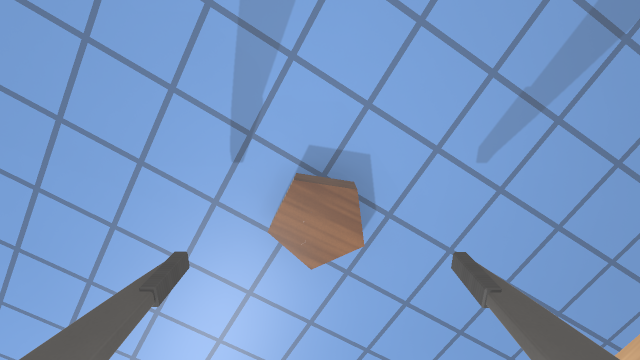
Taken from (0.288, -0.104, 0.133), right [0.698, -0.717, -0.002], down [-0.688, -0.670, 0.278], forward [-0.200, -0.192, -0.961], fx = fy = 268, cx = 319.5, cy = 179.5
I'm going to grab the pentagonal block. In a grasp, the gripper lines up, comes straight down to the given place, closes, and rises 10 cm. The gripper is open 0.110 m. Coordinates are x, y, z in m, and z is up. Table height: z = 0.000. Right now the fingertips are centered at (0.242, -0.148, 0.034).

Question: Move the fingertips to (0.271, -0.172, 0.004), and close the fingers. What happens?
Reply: A finger hits the pentagonal block on the way in.
